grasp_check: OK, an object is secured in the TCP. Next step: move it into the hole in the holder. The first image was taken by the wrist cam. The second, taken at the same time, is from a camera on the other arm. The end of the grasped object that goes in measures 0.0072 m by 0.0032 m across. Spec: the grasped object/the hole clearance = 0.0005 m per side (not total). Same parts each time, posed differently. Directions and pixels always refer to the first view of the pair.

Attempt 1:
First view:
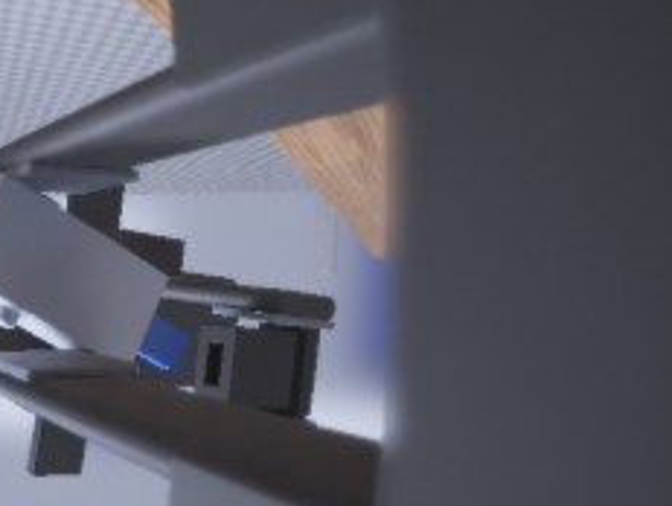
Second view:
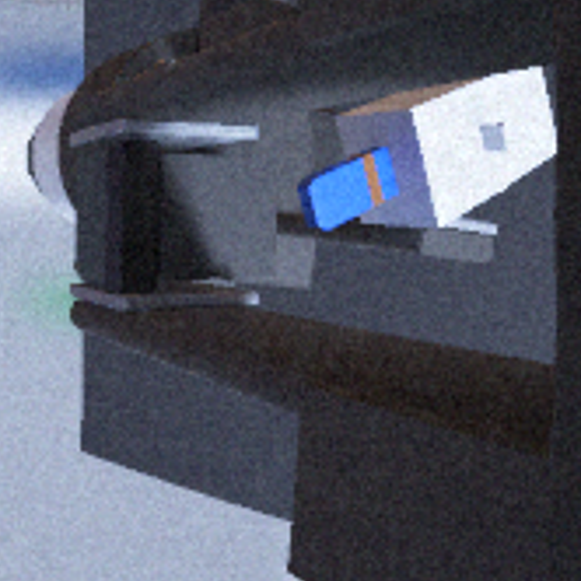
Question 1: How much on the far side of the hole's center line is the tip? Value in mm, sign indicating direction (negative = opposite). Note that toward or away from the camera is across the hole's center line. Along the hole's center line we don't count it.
+3.2

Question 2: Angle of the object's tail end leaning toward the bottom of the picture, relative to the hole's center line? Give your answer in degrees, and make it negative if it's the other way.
-20

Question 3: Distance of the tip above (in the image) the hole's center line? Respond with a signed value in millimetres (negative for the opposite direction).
+1.4
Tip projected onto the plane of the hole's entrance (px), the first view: (203, 356)

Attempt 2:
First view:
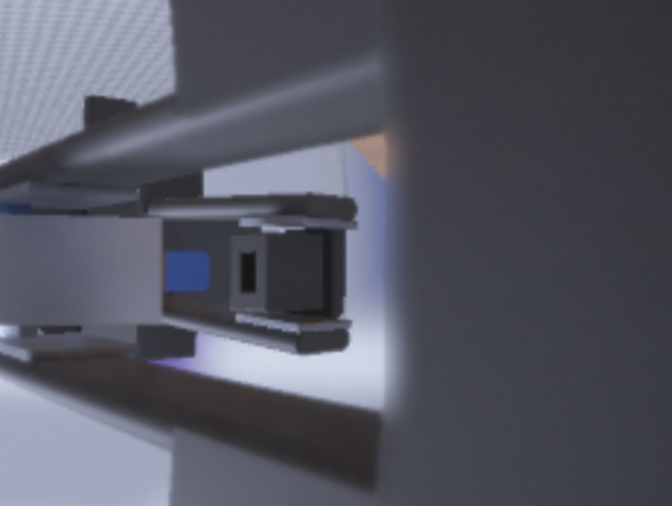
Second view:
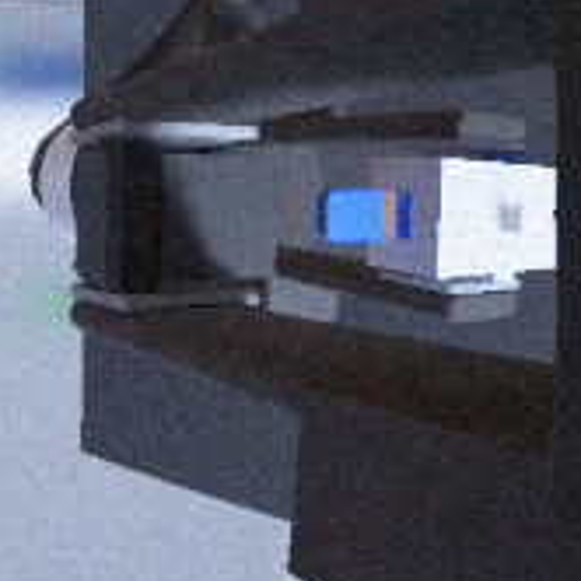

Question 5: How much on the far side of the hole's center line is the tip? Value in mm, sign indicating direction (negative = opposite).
0.0

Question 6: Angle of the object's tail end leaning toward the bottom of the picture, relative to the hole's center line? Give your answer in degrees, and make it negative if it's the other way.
0

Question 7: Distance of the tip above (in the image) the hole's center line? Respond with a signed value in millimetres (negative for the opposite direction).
0.0
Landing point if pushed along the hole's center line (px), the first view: (247, 271)

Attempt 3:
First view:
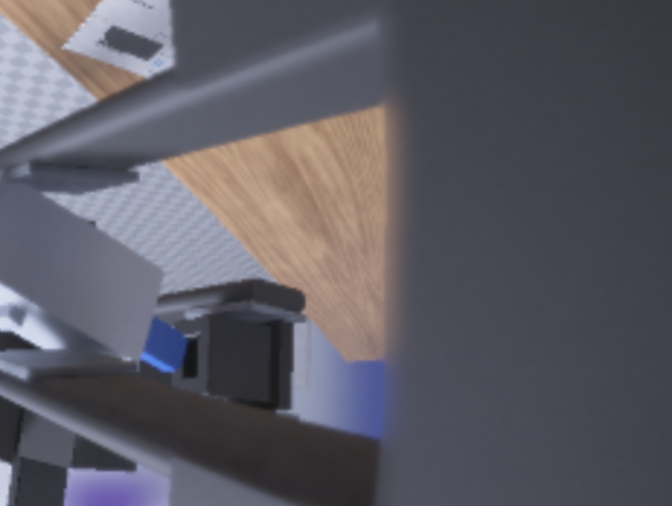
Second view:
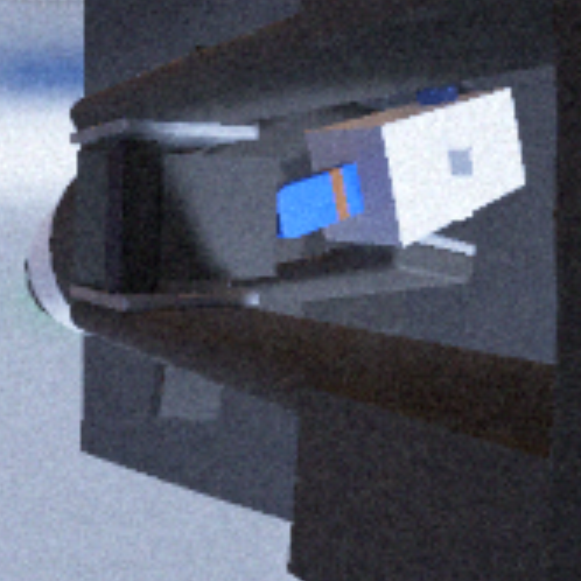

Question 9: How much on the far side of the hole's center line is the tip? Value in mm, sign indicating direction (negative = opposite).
0.0

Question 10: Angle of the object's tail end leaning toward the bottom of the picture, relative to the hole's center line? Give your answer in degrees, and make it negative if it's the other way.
-16

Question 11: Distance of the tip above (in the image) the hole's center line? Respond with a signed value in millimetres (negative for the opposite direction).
-0.1
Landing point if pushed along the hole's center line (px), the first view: (190, 357)

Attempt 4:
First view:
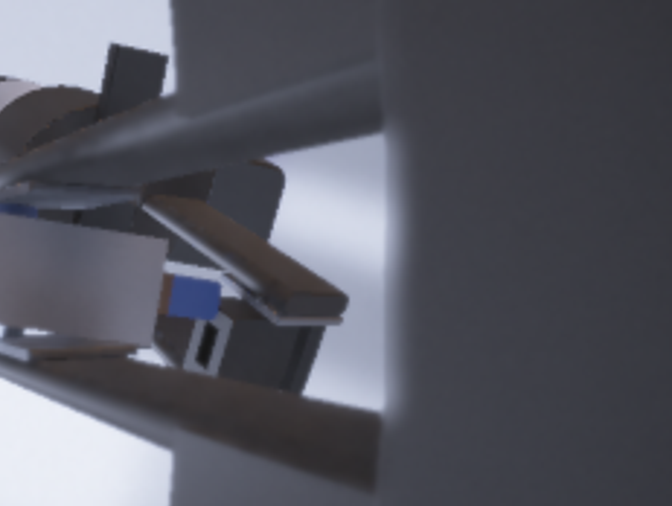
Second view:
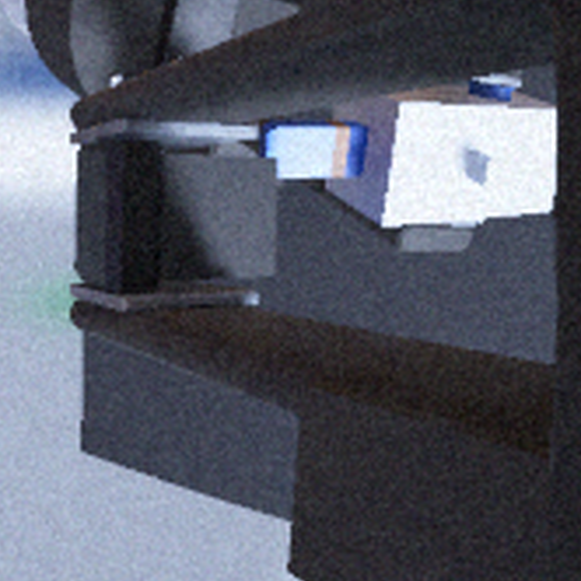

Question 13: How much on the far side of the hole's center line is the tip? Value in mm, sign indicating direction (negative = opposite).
-3.1

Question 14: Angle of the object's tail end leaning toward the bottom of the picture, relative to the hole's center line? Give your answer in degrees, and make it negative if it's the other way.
-5

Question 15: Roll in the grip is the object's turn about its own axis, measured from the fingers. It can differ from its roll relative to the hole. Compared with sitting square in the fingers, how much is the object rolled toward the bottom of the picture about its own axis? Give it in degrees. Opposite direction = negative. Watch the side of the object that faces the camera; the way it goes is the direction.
+3

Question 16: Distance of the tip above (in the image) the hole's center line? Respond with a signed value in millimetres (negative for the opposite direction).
+8.2
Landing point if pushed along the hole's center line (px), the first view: (218, 300)

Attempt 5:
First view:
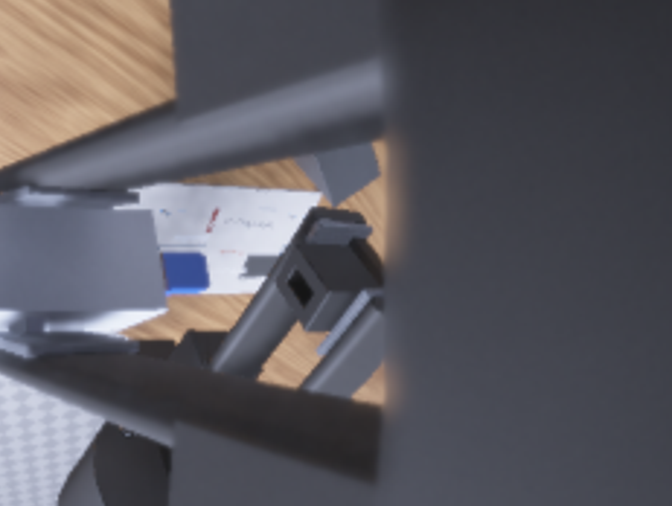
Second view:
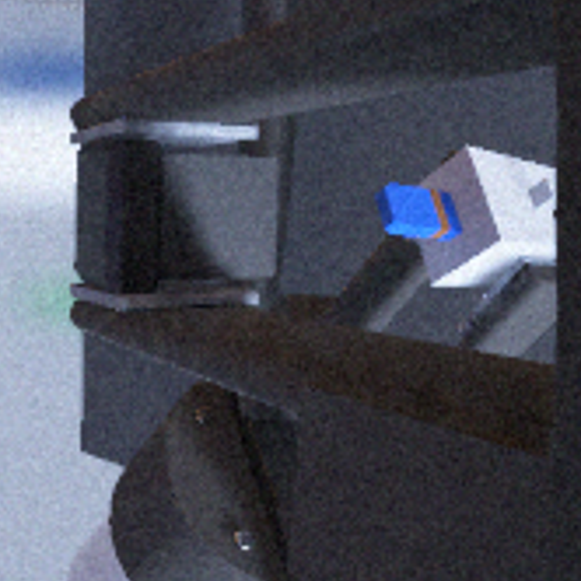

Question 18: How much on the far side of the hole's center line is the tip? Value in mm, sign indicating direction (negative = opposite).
-0.8

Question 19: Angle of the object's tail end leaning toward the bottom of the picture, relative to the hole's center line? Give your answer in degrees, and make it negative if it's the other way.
+1

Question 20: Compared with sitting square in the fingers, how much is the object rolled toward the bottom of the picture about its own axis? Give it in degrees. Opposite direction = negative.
-16

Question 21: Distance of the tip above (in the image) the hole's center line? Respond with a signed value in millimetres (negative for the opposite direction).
+2.3
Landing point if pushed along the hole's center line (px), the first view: (302, 275)
